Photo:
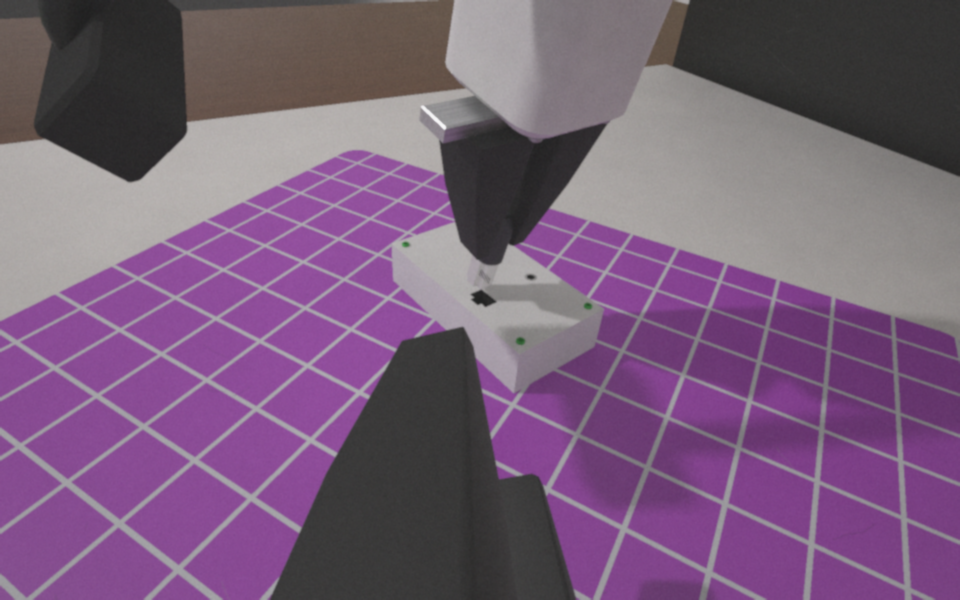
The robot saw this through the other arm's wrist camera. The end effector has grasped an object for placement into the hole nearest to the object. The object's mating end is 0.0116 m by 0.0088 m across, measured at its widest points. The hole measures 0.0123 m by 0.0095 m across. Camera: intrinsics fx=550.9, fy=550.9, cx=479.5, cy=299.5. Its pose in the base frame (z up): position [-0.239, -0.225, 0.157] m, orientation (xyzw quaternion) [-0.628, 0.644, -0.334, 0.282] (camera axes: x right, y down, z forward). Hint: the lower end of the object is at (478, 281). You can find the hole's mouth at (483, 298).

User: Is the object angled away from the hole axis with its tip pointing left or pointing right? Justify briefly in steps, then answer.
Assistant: Tip at (478, 281)
10 mm back along its center line: (483, 265)
If it were straight, that would be at (479, 264)
The difference has a component of 4.4 px right
At about 2.12 px/mm, that's 4.4 / 2.12 = 2.1 mm
Its back end leans asin(2.1 / 10) = 12° that way, so its tip points left
So: left

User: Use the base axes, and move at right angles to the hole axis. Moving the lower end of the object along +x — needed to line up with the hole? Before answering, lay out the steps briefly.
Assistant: Move right ≈ 3.1 mm, along [-0.10, -1.00, 0.00]
Move to the far side ≈ -4.1 mm, along [1.00, -0.10, 0.00]
x: 3.1 × -0.1 + -4.1 × 1.0 = -4.4 mm
So: no

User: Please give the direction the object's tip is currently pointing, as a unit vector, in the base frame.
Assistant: [0.00, 0.21, -0.98]

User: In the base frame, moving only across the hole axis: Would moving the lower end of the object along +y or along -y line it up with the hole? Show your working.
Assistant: Move right ≈ 3.1 mm, along [-0.10, -1.00, 0.00]
Move to the far side ≈ -4.1 mm, along [1.00, -0.10, 0.00]
y: 3.1 × -1.0 + -4.1 × -0.1 = -2.7 mm
So: -y

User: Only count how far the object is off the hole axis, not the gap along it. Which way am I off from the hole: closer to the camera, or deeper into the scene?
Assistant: Deeper into the scene.

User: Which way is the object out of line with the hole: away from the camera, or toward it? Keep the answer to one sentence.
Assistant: It is out of line away from the camera.

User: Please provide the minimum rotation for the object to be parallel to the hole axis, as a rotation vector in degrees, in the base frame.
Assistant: [-12, 0, 0]

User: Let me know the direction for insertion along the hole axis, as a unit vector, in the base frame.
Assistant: [0.00, 0.00, -1.00]

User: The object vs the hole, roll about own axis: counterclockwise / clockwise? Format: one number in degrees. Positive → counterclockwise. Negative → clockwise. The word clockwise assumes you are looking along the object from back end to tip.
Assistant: 0

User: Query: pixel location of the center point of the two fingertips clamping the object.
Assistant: (491, 243)

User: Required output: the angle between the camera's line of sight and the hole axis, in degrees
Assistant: 52 degrees

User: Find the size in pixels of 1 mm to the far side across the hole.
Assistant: 1.3

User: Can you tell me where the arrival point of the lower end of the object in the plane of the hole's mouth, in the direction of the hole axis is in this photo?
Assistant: (477, 292)

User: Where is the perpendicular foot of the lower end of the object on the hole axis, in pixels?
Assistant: (484, 287)
